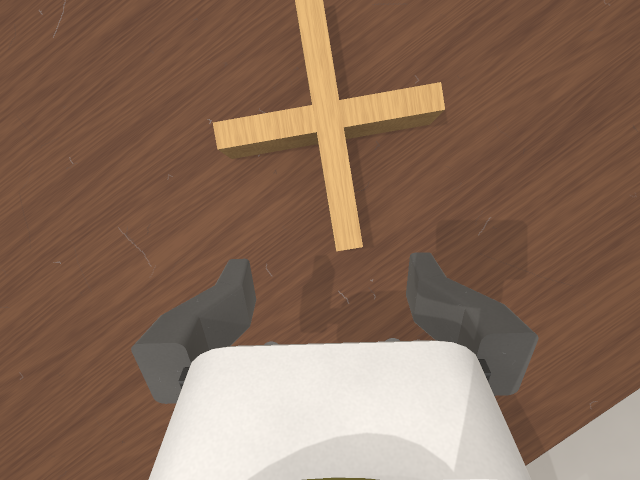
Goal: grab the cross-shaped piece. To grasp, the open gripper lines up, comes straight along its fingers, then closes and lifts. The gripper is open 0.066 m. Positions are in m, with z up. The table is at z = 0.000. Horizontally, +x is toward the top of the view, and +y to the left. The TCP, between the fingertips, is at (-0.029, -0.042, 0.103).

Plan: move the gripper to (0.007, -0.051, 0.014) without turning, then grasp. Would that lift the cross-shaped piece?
Yes.

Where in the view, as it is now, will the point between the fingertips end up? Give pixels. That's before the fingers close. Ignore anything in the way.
(343, 203)

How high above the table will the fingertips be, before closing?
0.014 m

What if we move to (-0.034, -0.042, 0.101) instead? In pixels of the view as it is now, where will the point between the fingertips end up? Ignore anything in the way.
(329, 289)

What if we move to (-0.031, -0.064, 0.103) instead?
(381, 281)
